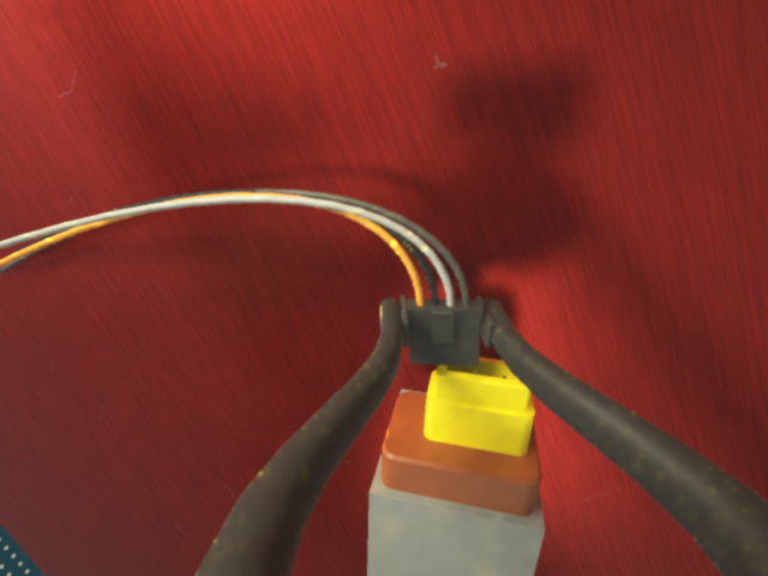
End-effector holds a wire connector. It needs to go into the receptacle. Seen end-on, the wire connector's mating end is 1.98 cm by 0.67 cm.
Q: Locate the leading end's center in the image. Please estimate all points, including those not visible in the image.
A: [444, 359]

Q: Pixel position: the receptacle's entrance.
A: [483, 368]

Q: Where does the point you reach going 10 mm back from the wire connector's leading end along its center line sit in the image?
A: [444, 329]

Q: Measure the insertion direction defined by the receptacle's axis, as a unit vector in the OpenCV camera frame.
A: [-0.03, 0.92, 0.39]

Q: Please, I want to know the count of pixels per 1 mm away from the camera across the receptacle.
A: 1.9

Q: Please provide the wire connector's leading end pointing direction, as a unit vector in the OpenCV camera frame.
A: [0.08, 0.92, 0.39]

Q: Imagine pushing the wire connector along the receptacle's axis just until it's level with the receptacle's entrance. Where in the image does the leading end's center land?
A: [444, 363]

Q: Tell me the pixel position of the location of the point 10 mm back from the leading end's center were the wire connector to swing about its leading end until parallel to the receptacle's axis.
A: [447, 329]

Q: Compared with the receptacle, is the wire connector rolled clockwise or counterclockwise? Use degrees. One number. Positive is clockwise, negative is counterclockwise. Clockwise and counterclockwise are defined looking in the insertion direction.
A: -1

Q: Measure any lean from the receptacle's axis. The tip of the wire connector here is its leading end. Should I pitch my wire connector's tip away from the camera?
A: No.

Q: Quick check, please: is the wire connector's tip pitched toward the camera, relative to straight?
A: No

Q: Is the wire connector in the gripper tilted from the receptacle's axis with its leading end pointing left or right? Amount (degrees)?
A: 6° right

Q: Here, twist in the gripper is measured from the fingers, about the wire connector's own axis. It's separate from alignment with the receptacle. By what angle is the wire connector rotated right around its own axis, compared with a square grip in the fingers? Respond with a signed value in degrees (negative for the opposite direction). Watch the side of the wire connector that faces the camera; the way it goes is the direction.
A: -13
